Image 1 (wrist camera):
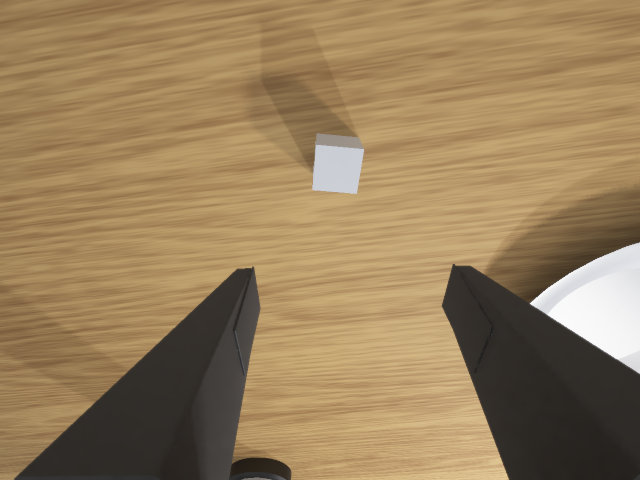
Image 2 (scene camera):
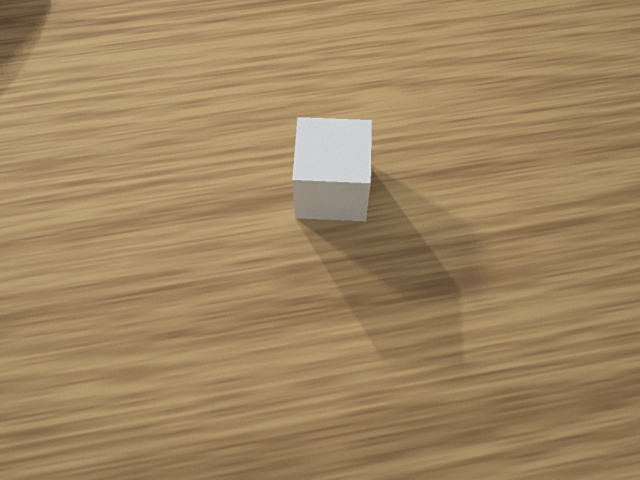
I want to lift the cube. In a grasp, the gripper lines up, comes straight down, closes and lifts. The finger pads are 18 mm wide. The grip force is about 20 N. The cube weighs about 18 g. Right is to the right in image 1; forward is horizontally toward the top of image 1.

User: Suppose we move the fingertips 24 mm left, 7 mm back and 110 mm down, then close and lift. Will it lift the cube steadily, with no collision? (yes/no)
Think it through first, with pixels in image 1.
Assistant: Open fingertips: [250, 183] and [347, 182]
Their height above the table: 15 mm
Way in: a finger hits the cube at [349, 192].
Answer: no
